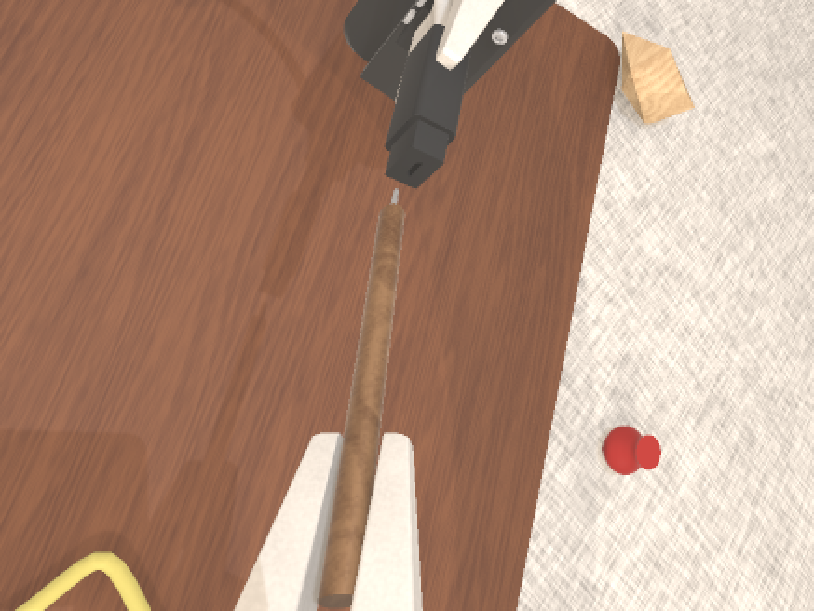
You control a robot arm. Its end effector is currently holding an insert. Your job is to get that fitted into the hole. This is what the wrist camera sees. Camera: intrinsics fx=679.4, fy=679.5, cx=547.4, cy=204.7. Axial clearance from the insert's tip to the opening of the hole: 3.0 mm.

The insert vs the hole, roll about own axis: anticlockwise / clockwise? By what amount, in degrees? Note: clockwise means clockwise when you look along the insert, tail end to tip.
Can't tell exactly from this view: somewhere between 6° clockwise and 22° anticlockwise. I'd look again from closer, or from another side.

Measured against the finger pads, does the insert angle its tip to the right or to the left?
Left

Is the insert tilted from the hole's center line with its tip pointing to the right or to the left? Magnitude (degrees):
4° left

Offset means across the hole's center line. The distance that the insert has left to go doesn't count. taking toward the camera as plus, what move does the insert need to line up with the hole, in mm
+7 mm

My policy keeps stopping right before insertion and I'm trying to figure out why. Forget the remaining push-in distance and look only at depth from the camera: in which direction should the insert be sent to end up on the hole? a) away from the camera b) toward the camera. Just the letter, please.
b

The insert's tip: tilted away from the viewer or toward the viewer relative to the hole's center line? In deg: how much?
7° away

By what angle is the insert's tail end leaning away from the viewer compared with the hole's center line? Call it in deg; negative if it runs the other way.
-7
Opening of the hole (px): [413, 168]
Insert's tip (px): [394, 193]
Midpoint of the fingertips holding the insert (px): [364, 437]
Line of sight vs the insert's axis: 49°
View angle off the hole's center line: 54°
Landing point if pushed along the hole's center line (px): [397, 182]
